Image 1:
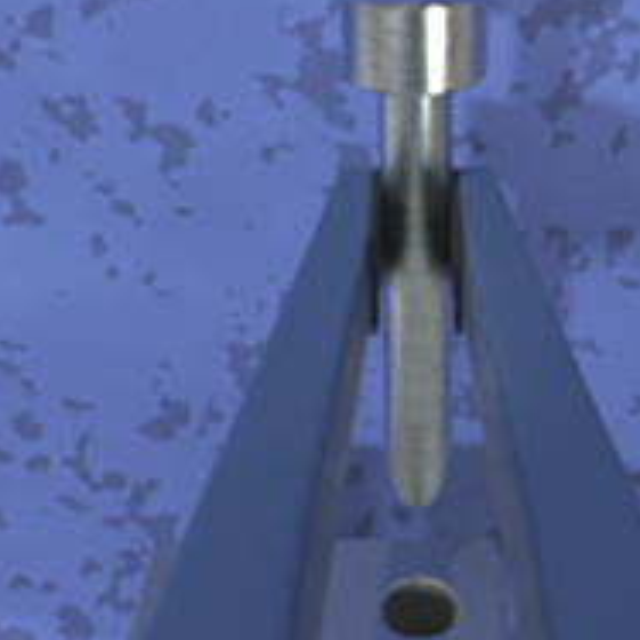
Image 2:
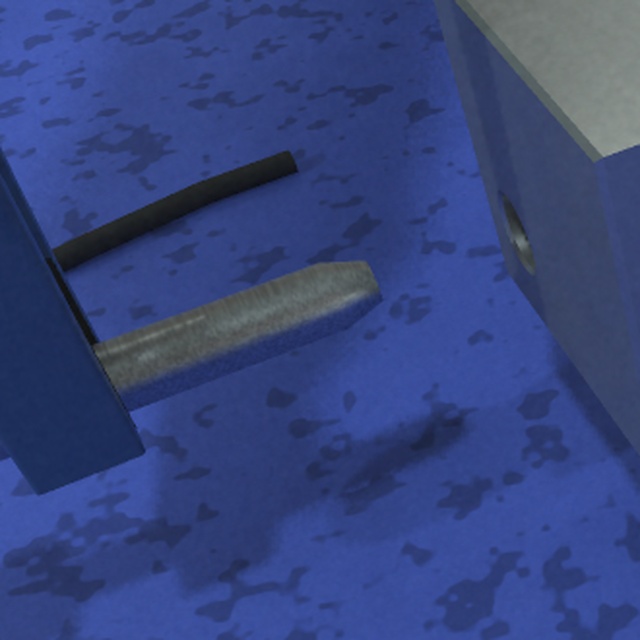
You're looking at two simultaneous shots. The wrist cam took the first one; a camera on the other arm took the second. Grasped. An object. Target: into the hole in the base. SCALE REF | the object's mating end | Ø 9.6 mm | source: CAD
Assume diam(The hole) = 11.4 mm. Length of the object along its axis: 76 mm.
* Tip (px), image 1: (418, 492)
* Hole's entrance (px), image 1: (419, 606)
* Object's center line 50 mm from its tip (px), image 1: (415, 172)
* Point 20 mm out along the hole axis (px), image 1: (418, 493)
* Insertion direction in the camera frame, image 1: [0.00, 0.96, 0.29]
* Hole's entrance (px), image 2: (516, 233)
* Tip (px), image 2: (373, 281)
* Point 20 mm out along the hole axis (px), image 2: (380, 283)
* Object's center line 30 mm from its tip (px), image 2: (152, 363)
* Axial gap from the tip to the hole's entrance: 20.8 mm
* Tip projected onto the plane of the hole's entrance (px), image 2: (515, 228)
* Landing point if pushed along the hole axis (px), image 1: (419, 611)
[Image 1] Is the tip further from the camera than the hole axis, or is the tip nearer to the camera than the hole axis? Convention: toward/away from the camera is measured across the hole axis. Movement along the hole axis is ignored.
Nearer
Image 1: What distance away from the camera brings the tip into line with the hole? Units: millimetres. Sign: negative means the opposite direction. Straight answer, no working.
0.8
